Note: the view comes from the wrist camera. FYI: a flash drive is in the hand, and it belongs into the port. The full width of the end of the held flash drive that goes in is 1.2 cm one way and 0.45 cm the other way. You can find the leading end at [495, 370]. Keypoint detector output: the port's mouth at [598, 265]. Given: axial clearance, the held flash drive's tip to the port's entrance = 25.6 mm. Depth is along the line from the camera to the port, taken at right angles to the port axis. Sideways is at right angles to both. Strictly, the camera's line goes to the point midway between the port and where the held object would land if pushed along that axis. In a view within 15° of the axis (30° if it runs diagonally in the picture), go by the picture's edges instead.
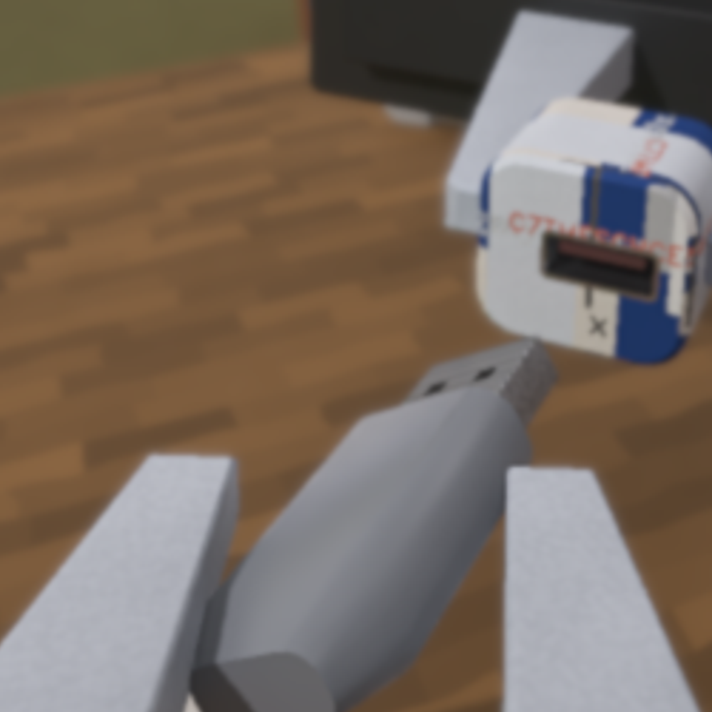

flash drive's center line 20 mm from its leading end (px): [400, 502]
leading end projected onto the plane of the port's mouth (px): [582, 245]

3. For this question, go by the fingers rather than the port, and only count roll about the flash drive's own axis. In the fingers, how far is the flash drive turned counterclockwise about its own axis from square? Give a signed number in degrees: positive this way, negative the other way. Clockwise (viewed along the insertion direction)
30

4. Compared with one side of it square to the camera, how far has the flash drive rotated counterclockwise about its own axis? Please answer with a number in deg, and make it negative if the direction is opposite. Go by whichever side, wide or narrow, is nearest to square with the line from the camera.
-31

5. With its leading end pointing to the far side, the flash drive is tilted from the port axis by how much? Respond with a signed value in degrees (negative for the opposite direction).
1

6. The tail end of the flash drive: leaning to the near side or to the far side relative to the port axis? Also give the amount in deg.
near side, 1°

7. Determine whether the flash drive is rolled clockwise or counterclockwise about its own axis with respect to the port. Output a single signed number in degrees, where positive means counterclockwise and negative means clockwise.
31

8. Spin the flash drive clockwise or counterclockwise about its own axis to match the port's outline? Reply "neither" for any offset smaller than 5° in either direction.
clockwise

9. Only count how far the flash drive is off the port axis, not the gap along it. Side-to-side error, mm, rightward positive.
-2.7 mm

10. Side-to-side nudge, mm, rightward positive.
2.7 mm
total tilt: 1°
